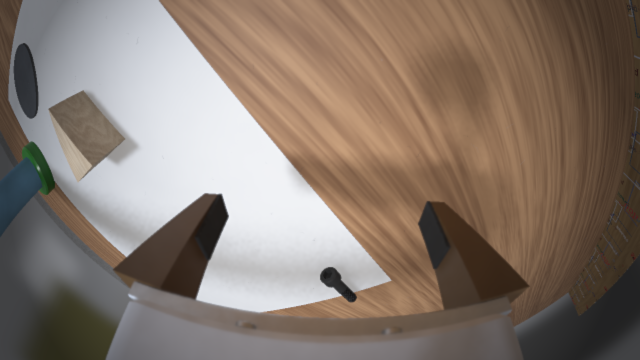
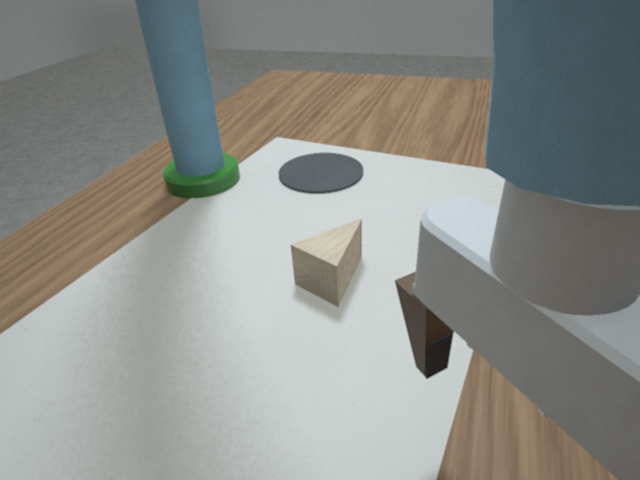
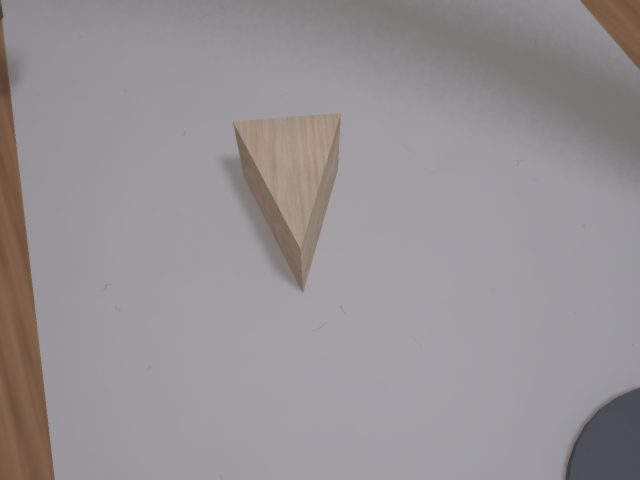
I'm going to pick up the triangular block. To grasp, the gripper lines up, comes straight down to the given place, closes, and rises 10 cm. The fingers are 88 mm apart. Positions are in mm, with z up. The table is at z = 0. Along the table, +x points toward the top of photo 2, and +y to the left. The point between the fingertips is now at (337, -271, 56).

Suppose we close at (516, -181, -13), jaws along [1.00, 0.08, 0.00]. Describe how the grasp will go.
A finger hits the table on the way in.
